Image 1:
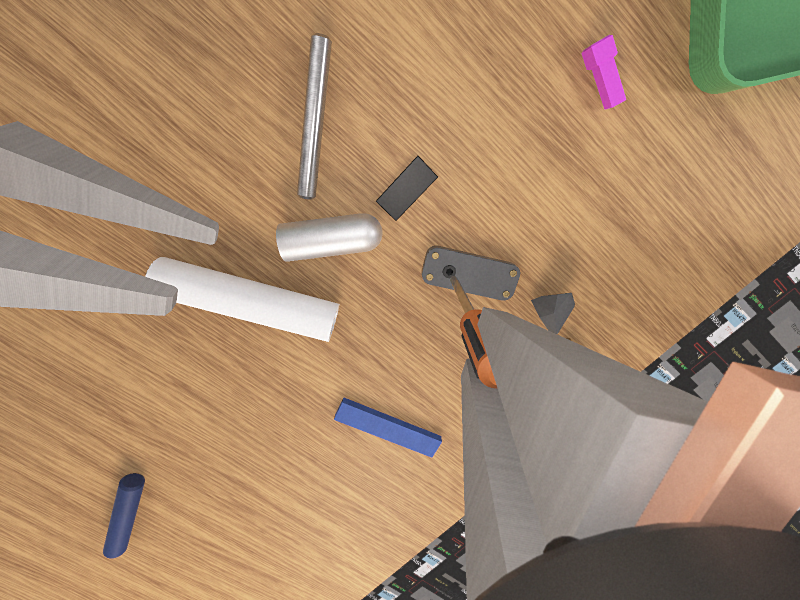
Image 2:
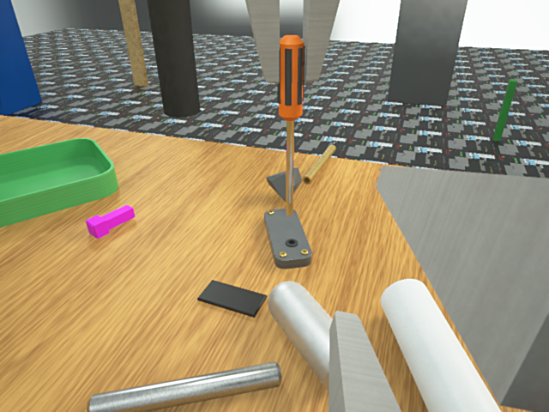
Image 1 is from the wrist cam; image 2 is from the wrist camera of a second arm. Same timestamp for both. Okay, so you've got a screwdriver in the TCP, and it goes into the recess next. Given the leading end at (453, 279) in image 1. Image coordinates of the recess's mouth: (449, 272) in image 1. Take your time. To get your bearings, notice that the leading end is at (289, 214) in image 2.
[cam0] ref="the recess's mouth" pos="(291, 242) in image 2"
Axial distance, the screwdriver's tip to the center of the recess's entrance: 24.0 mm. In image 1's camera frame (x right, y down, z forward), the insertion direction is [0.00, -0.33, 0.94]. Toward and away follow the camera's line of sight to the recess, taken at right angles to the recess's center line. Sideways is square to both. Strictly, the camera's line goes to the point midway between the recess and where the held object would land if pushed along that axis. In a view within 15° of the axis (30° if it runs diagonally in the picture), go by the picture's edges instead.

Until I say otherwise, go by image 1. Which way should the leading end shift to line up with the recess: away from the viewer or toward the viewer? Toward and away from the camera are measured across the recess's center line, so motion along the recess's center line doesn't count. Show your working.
Image 1: leading end at (453, 279), recess at (449, 272)
Image 2: leading end at (289, 214), recess at (291, 242)
Let g be the gap along the axis, d the offset away from image 1's camera, and s the offset to the right in image 1
s ≈ 0.4 mm
In image 1 it looks 4.9 mm out along the axis: 0.29 g + 0.96 d = 4.9
In image 2 it looks 18.5 mm out along the axis: 0.81 g + 0.46 d + 0.37 s = 18.5
Solving: g = 23.8 mm, d = -2.1 mm
So: Away

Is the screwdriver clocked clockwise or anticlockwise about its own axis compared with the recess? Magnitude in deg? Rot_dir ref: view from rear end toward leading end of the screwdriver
Can't tell exactly from this view: somewhere between 10° clockwise and 24° anticlockwise. A closer look or another angle would help.
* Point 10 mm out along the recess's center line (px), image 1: (451, 276)
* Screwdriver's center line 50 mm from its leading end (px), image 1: (467, 308)
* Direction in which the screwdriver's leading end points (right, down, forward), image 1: [0.00, -0.33, 0.94]
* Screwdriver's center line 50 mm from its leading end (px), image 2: (290, 144)
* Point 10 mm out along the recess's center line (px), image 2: (291, 230)
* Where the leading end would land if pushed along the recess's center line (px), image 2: (289, 243)
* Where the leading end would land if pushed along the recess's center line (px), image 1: (448, 268)

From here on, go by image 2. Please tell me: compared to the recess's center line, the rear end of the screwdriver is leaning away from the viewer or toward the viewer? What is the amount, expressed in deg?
0°
